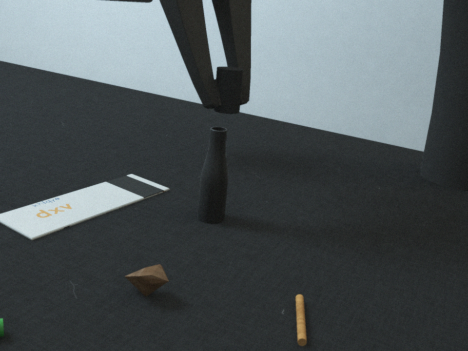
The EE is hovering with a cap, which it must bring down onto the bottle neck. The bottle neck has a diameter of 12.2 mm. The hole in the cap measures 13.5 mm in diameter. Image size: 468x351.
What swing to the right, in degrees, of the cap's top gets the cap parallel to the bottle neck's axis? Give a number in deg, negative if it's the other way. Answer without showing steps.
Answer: 1

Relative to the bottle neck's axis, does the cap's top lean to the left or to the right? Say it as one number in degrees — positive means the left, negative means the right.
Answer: 1

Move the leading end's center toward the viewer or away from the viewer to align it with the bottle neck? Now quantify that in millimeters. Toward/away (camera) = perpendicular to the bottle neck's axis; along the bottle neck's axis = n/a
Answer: Can't tell exactly from this view: somewhere between 11.0 mm toward and 1.0 mm away. I'd look again from closer, or from another side.

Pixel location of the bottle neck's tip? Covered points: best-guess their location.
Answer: [218, 128]

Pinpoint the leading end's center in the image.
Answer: [226, 111]

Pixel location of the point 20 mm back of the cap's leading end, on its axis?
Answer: [228, 82]

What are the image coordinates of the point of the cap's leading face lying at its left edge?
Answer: [213, 110]

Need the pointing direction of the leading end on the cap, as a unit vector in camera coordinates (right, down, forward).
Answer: [-0.09, 0.95, 0.31]

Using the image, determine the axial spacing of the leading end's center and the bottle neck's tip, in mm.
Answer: 11.9

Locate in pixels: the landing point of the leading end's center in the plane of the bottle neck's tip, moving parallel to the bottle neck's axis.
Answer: [225, 127]

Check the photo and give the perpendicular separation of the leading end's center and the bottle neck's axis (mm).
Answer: 7.0
